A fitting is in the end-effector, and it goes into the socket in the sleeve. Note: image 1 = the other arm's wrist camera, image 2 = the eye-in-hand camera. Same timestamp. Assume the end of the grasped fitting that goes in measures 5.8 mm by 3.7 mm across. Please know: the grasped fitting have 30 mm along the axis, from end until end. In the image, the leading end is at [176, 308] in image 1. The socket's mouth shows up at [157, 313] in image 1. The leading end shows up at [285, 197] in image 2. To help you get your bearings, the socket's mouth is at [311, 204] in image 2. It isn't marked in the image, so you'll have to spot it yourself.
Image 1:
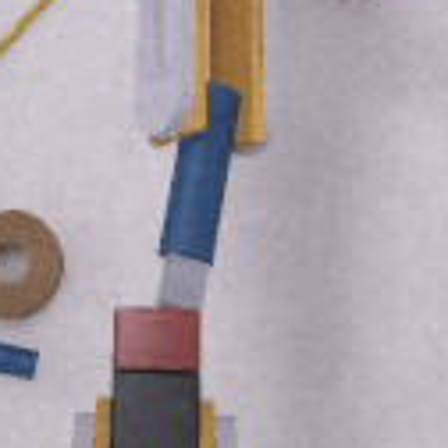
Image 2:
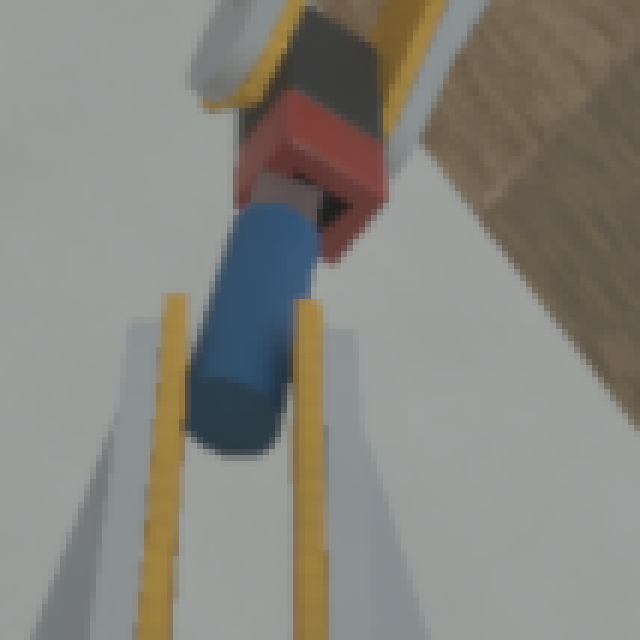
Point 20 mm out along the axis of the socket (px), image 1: [160, 162]
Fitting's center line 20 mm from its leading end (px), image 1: [202, 160]
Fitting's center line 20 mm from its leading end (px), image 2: [250, 334]
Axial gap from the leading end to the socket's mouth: 0.7 mm
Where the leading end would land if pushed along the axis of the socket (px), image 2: [285, 192]
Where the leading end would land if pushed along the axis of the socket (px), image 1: [176, 314]
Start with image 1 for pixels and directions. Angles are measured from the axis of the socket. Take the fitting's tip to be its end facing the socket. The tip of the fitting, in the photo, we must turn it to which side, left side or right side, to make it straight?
right
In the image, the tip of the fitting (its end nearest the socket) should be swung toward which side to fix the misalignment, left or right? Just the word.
right
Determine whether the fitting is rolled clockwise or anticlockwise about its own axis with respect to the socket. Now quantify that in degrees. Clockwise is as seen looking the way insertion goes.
20 degrees anticlockwise
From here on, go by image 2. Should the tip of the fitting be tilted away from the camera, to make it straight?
No
